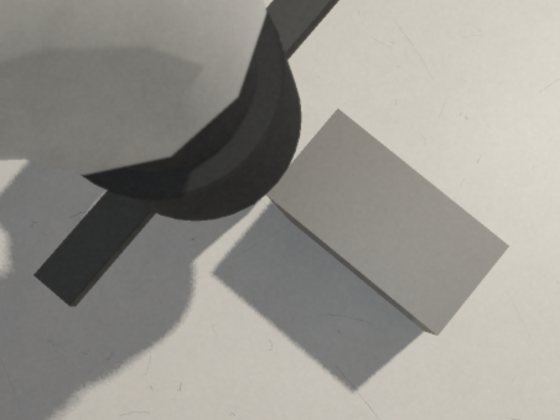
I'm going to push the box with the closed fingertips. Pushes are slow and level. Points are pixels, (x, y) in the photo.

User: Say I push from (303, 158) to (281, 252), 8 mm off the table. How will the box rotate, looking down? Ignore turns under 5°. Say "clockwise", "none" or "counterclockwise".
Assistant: counterclockwise

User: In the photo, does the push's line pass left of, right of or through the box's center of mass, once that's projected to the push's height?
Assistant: Left of it

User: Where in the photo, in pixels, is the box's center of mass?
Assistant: (385, 231)

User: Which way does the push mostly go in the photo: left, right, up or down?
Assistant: down
